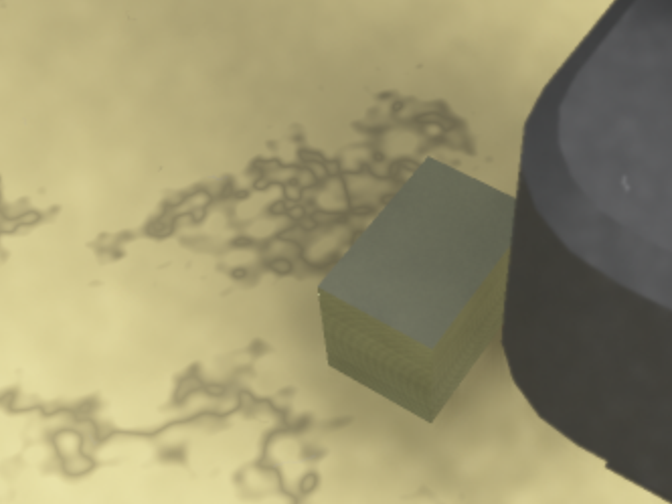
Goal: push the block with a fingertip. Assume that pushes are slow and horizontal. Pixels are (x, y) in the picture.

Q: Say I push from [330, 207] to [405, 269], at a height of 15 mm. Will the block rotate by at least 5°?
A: No
